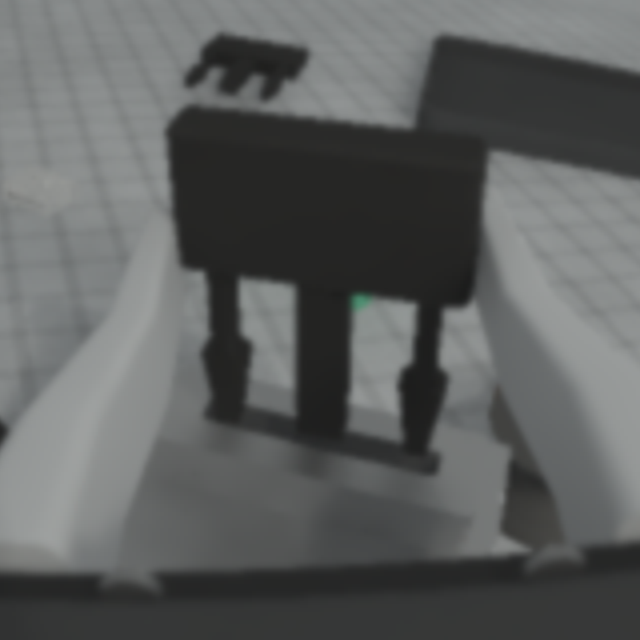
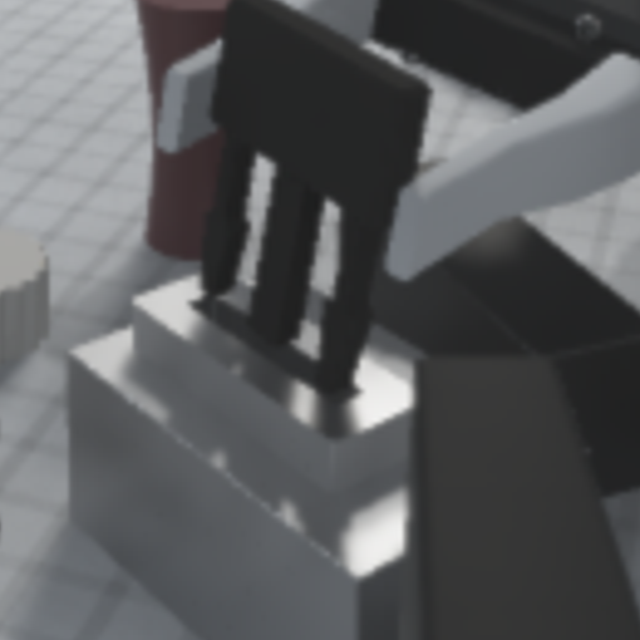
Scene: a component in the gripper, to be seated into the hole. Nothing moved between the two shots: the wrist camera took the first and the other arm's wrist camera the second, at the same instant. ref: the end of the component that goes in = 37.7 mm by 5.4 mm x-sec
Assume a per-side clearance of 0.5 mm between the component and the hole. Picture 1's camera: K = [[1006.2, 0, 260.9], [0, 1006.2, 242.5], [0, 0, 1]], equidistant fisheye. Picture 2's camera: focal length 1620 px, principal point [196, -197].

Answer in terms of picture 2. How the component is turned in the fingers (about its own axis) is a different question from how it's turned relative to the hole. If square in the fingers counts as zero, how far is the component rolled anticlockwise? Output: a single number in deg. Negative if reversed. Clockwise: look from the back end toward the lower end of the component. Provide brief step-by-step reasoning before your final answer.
Across its lower end, its midline runs from [209, 284] to [342, 390]
Square in the fingers, that would run from [191, 291] to [360, 381]
So it's rolled about 15° clockwise
Final answer: -15
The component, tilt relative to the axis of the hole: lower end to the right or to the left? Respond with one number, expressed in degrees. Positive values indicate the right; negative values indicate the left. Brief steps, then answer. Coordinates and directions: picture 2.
Lower end at [272, 334]
50 mm back along its center line: [323, 51]
If it were straight, that would be at [279, 46]
The difference has a component of 44.6 px to the right
At about 6.35 px/mm, that's 44.6 / 6.35 = 7.0 mm
Its back end leans asin(7.0 / 50) = 8° that way, so its lower end points to the left
Final answer: -8
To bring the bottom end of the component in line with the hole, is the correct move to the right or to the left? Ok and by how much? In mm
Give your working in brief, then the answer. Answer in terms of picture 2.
Lower end at [272, 334], hole at [271, 346]
Gap along the axis ≈ 2.0 mm
Pushed straight in, it lands at [272, 345]
Its miss has a component of 0.9 px to the right
Scale that way ≈ 6.09 px/mm
Offset = 0.9 / 6.09 = 0.1 mm
Final answer: left, 0.1 mm
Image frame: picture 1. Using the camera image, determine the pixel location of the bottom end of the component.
[322, 427]
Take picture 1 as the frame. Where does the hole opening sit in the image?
[321, 436]
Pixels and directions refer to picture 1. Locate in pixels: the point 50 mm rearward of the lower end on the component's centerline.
[324, 148]
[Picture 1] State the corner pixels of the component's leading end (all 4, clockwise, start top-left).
[225, 398], [432, 433], [426, 458], [215, 420]
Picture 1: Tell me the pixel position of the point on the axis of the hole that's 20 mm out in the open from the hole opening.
[338, 334]
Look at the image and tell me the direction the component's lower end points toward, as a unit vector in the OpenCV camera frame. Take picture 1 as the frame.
[0.03, 0.82, 0.57]
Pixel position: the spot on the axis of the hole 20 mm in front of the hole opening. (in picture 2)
[274, 233]
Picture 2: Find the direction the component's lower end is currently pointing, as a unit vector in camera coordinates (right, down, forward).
[-0.15, 0.96, 0.22]
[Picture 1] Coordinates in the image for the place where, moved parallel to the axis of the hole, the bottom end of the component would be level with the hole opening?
[321, 437]
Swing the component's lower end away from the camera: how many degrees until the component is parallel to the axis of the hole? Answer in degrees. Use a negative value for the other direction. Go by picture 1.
-5
